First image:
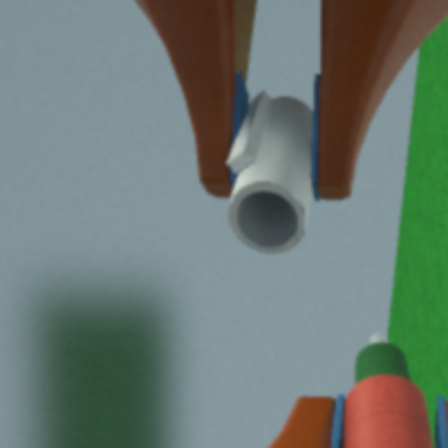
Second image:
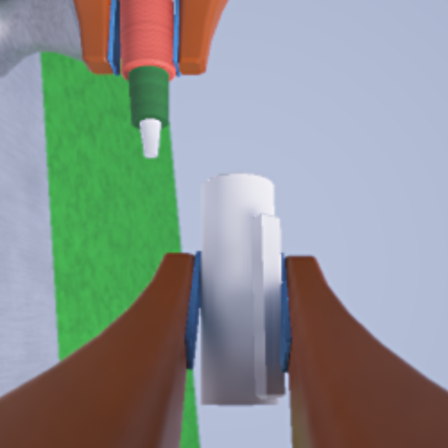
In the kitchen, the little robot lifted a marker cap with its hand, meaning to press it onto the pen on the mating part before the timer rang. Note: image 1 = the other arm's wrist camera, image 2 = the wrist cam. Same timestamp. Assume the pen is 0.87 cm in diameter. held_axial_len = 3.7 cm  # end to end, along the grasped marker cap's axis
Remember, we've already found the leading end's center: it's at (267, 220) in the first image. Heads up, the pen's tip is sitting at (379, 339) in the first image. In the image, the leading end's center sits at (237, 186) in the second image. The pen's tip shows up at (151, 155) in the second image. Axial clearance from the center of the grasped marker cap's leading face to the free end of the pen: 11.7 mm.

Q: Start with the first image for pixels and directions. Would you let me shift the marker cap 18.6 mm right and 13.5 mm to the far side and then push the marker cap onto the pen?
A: Not yet. Swing the marker cap's rear end 6 degrees to the far side, pivoting on its leading end. Then make that move, and guide it straight on.
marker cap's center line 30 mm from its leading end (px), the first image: (285, 142)
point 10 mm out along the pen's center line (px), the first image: (376, 308)
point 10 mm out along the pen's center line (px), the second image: (152, 202)
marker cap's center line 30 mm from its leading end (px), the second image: (239, 361)
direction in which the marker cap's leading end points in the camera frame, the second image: [-0.01, -0.97, 0.23]
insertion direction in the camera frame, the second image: [-0.04, -0.99, 0.12]
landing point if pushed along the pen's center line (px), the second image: (233, 122)
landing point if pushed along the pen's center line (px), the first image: (260, 251)
